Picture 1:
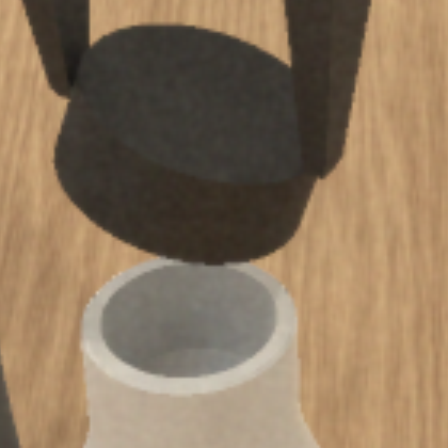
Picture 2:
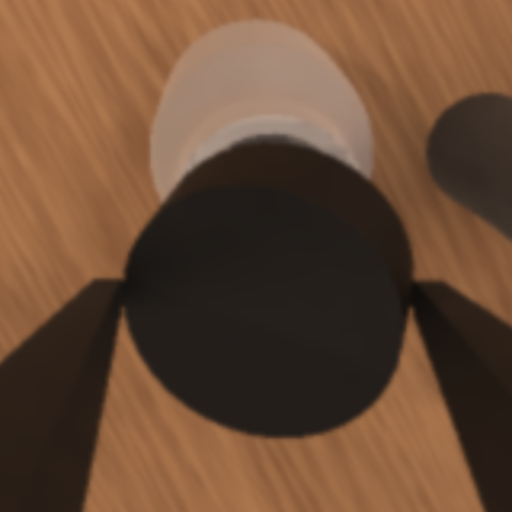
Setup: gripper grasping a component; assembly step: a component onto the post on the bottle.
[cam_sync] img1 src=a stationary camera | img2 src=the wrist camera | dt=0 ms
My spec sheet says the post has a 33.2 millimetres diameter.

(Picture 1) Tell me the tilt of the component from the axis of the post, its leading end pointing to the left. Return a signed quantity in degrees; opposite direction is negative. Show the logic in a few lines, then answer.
Leading end at (179, 182)
10 mm back along its center line: (196, 129)
If it were straight, that would be at (175, 127)
The difference has a component of 21.2 px to the right
At about 6.89 px/mm, that's 21.2 / 6.89 = 3.1 mm
Its rear end leans asin(3.1 / 10) = 18° that way, so its leading end points to the left
So: 18
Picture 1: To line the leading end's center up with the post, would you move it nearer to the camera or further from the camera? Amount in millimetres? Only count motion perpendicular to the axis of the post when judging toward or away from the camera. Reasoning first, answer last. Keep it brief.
Picture 1: leading end at (179, 182), post at (189, 318)
Picture 2: leading end at (281, 263), post at (270, 212)
Let g be the gap along the axis, d the offset away from picture 1's camera, and s the offset to the right in picture 1
s ≈ -0.2 mm
In picture 1 it looks 20.2 mm out along the axis: 0.76 g + 0.65 d = 20.2
In picture 2 it looks 7.5 mm out along the axis: 0.28 g + 0.88 d + 0.4 s = 7.5
Solving: g = 26.4 mm, d = 0.2 mm
So: nearer, 0.2 mm
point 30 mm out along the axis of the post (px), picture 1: (178, 162)
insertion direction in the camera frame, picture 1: [-0.01, 0.82, 0.57]
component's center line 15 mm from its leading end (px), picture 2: (257, 316)
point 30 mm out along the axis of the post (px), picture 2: (280, 270)
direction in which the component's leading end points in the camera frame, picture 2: [0.30, -0.34, 0.89]
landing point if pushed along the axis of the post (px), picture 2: (272, 213)
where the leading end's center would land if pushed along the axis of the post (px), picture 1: (188, 317)
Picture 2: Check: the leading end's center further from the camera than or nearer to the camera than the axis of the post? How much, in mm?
further, 0.3 mm
